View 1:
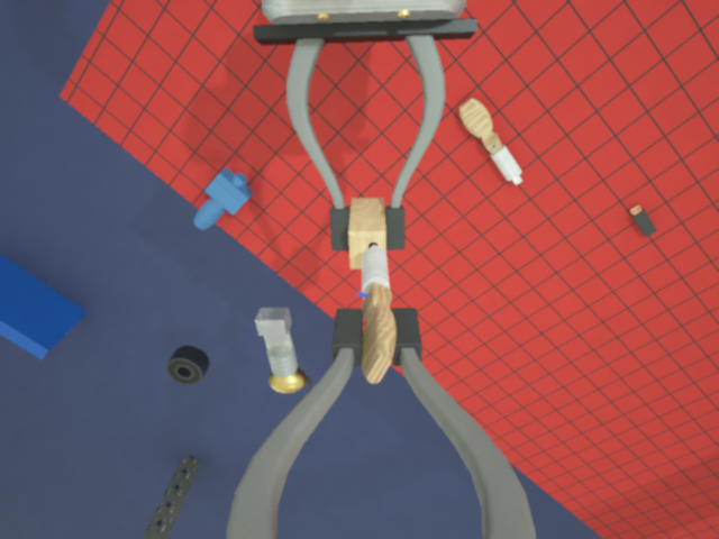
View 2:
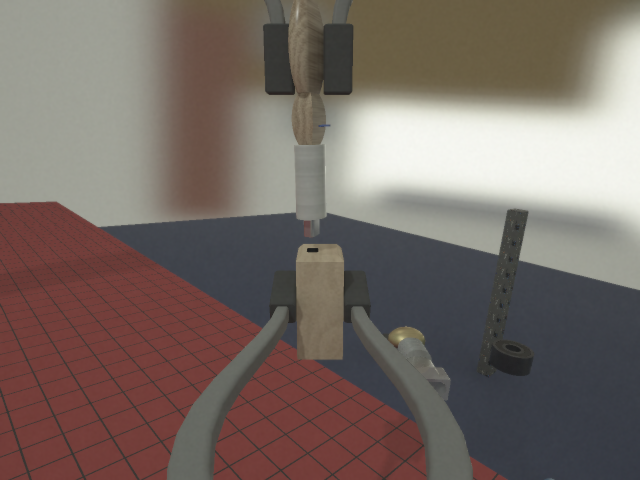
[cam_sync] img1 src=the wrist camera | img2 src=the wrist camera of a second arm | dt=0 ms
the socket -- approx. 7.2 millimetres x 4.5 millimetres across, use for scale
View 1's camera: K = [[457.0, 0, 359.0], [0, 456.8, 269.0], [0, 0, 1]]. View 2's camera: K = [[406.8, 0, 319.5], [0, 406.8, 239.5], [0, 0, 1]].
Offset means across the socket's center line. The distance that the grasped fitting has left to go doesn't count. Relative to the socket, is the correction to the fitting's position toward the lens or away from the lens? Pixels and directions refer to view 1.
Away from the lens
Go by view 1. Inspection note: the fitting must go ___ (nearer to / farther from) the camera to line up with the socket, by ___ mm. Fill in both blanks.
Farther from, 3 mm
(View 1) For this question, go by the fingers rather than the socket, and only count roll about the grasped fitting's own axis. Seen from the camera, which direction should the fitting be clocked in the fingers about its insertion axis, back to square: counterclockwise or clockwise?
counterclockwise
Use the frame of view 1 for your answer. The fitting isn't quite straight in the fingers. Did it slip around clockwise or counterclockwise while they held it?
It slipped around clockwise, 24 degrees.
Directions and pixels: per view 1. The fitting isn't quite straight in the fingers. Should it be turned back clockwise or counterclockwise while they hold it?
It should be turned back counterclockwise, 24 degrees.
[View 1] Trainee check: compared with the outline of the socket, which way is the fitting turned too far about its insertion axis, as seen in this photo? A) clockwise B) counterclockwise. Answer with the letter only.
A
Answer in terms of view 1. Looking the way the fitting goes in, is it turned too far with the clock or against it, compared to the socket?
With it
